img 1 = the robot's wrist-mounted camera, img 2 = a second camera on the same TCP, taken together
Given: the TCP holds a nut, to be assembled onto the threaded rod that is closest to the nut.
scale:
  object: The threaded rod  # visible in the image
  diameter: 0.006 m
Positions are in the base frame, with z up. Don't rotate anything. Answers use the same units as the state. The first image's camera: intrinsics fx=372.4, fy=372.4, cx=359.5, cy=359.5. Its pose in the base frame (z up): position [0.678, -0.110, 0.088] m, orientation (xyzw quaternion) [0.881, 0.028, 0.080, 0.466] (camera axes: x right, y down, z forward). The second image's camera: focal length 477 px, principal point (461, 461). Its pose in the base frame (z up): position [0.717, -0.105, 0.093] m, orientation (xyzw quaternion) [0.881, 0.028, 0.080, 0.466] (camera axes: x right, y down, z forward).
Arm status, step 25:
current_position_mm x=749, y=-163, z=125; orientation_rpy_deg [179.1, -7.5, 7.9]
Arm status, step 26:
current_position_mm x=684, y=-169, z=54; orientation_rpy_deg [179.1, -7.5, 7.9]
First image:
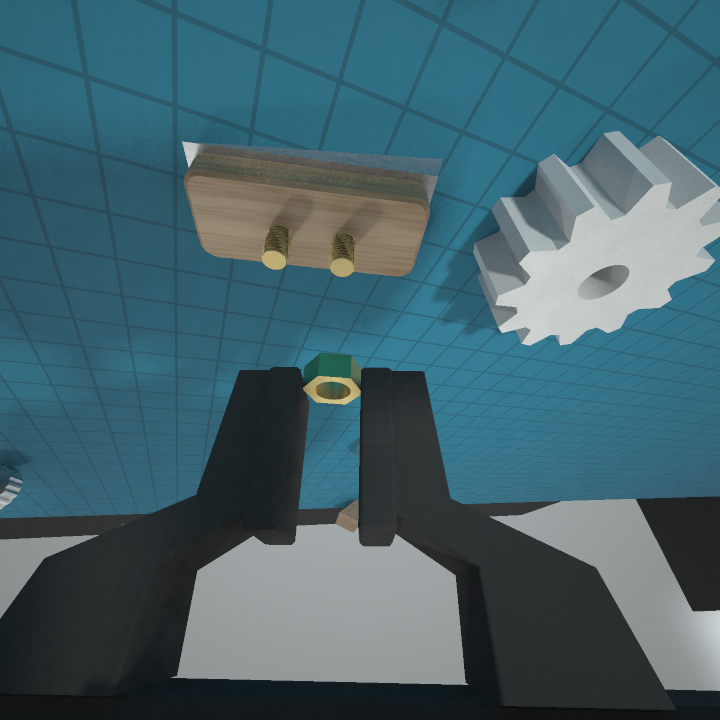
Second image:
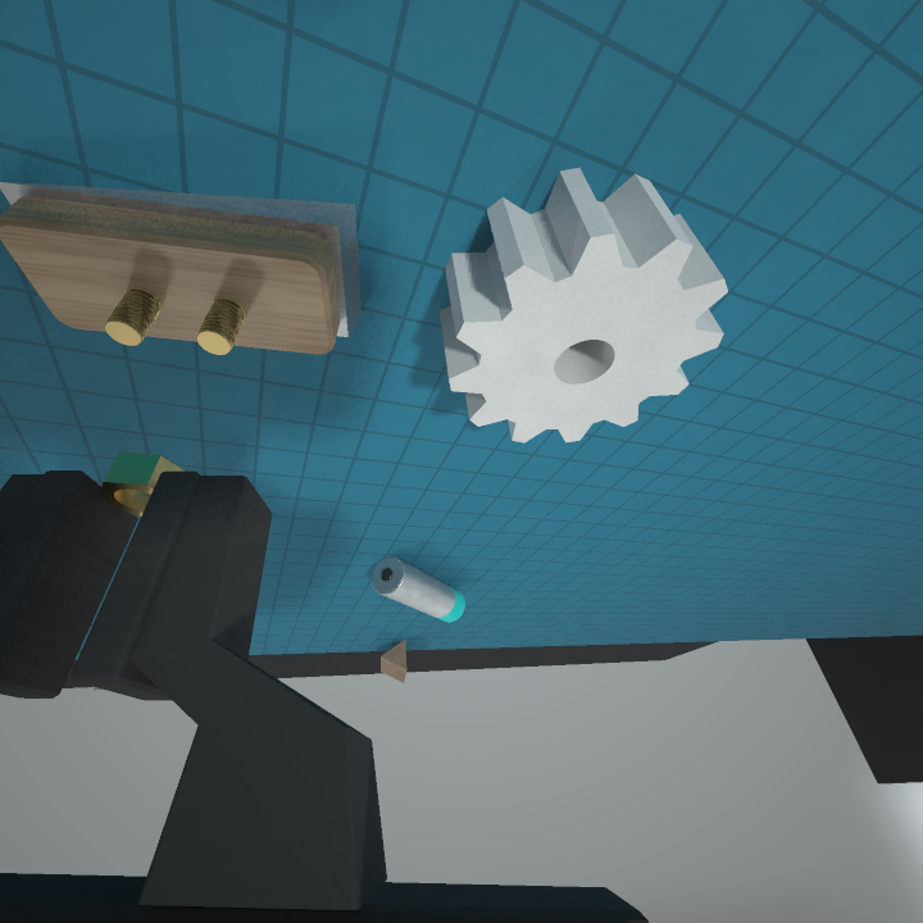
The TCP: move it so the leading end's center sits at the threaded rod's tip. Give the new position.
x=688, y=-169, z=27
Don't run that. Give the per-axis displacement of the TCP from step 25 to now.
x=-65, y=-6, z=-71
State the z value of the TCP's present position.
54 mm
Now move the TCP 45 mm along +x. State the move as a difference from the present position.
x=45, y=0, z=0
